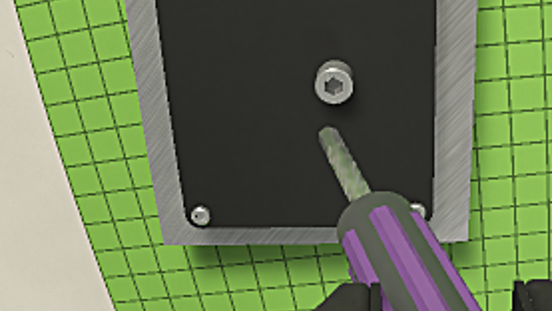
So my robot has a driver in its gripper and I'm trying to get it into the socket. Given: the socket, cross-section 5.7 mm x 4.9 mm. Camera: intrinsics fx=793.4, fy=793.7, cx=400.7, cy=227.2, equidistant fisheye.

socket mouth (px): [333, 87]
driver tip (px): [327, 134]
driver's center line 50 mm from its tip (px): [384, 242]
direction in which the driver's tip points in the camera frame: [-0.30, -0.52, 0.80]
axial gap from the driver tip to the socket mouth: 28.1 mm
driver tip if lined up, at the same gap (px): [327, 129]
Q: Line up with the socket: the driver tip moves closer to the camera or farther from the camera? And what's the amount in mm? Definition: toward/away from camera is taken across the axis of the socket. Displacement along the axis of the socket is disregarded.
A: closer, 1.5 mm
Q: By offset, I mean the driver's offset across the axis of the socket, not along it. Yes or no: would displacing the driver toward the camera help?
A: Yes
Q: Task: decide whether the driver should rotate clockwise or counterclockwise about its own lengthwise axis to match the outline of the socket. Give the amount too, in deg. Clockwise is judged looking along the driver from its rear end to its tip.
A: Unclear from this view: probably between 23 deg clockwise and 5 deg counterclockwise. A closer look or another angle would help.
